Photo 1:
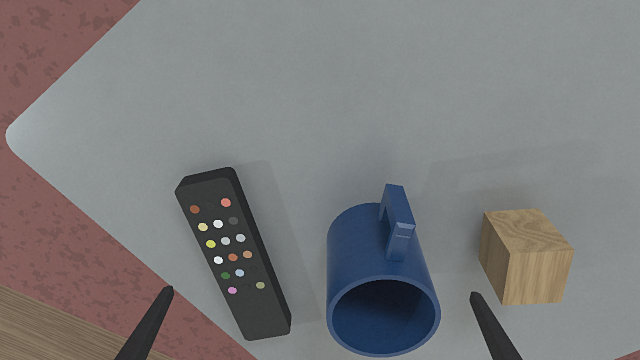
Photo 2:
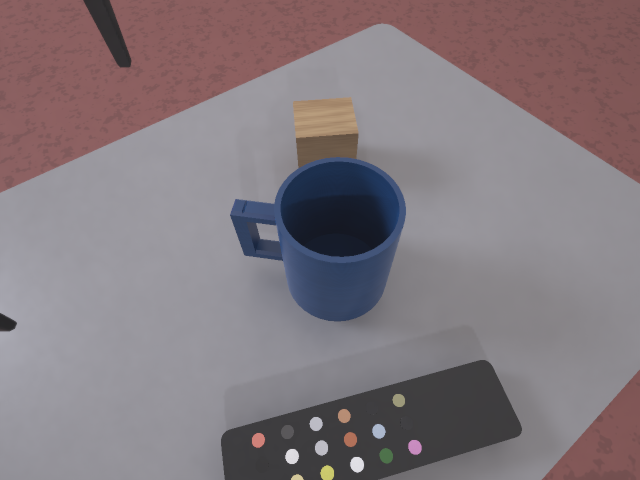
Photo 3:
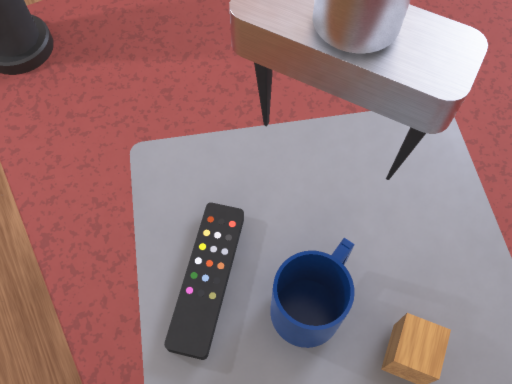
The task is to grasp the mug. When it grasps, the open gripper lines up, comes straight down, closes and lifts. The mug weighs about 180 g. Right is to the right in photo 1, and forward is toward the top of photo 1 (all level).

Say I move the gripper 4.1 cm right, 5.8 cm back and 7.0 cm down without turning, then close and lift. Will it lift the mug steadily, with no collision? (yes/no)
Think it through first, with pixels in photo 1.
Open fingertips: (299, 281) and (486, 284)
Their height above the table: 8.5 cm
Way in: clear.
Between the pads: nothing. They close 0.3 cm short of it.
Answer: no
